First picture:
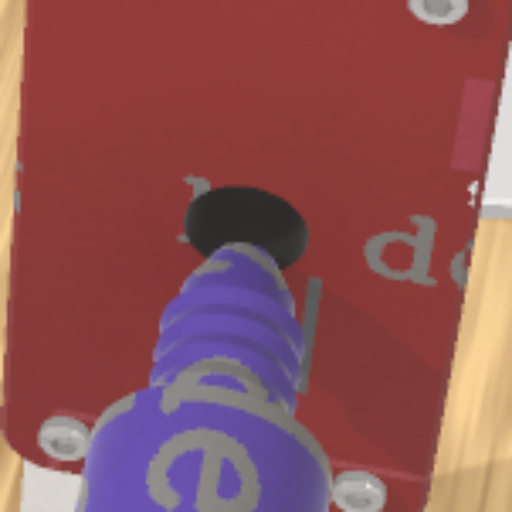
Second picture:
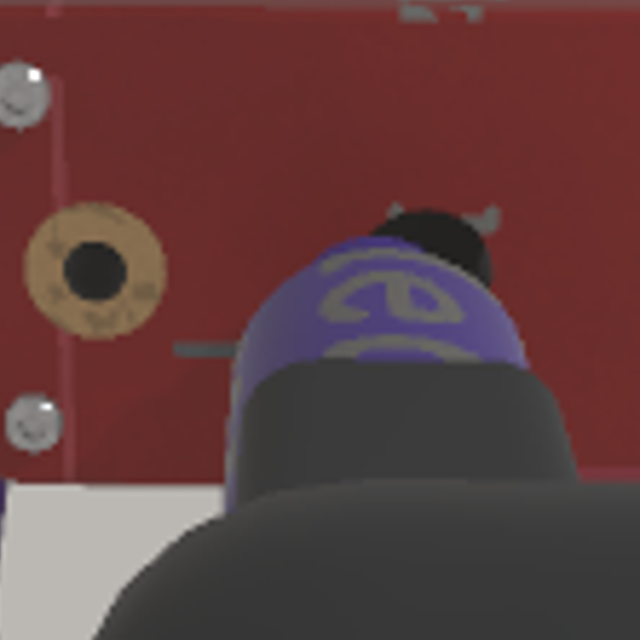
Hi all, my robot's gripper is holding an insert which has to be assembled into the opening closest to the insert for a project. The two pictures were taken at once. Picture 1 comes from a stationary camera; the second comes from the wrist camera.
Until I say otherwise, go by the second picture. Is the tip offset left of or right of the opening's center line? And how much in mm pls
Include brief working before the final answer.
Tip at (368, 278), opening at (422, 276)
Gap along the axis ≈ 0.1 mm
Pushed straight in, it lands at (368, 278)
Its miss has a component of 53.9 px left
Scale that way ≈ 14.72 px/mm
Offset = 53.9 / 14.72 = 3.7 mm
=> 3.7 mm left
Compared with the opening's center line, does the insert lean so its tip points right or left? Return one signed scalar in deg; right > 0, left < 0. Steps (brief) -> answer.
Tip at (368, 278)
10 mm back along its center line: (373, 333)
If it were straight, that would be at (373, 333)
The difference has a component of 0.0 px left
At about 15.74 px/mm, that's 0.0 / 15.74 = 0.0 mm
Its back end leans asin(0.0 / 10) = 0° that way
=> 0
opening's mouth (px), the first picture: (246, 230)
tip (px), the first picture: (244, 265)
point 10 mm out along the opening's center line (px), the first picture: (228, 332)
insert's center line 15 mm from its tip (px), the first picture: (217, 421)
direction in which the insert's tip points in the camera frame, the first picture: [0.20, -0.59, 0.78]
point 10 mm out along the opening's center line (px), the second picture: (431, 330)
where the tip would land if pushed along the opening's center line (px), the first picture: (244, 263)
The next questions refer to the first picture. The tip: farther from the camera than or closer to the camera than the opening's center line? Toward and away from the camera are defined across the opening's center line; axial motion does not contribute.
farther
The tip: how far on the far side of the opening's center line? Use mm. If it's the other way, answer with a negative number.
+3.7
